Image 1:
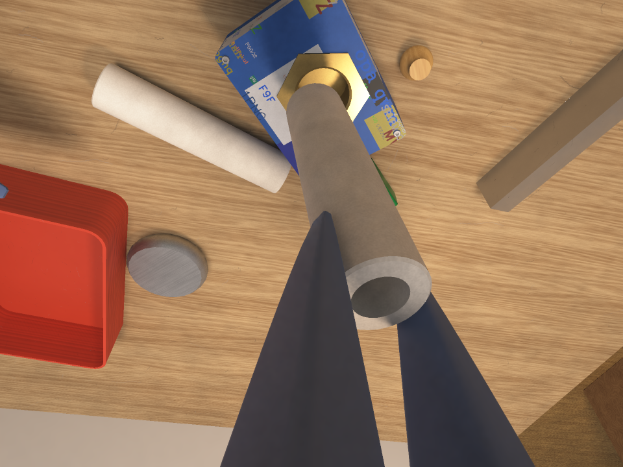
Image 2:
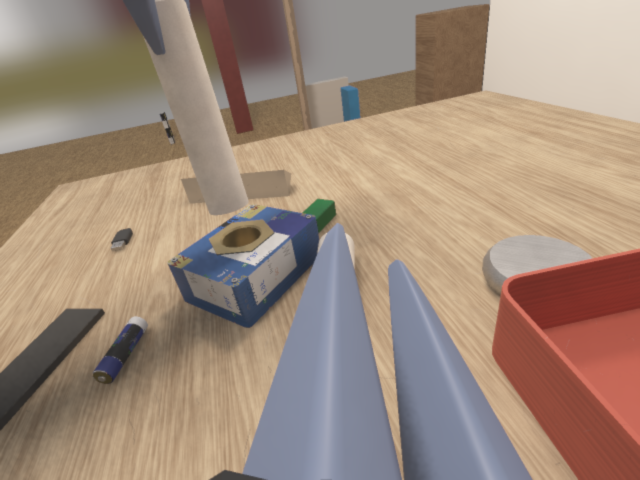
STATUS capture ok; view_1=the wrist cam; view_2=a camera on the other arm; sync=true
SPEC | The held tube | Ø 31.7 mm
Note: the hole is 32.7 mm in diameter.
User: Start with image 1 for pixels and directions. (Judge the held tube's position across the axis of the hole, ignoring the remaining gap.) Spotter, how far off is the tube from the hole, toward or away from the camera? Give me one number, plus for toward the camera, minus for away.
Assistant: +3 mm
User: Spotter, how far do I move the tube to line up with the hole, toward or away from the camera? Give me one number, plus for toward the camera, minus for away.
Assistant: -3 mm
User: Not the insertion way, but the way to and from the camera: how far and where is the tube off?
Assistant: 3 mm too close to the camera
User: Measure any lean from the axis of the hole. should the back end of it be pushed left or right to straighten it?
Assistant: left
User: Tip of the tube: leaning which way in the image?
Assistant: Left
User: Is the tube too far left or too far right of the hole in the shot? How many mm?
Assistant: Left, 5 mm
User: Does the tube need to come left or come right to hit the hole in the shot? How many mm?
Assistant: Right, 5 mm
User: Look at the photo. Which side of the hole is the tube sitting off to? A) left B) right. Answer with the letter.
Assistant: A
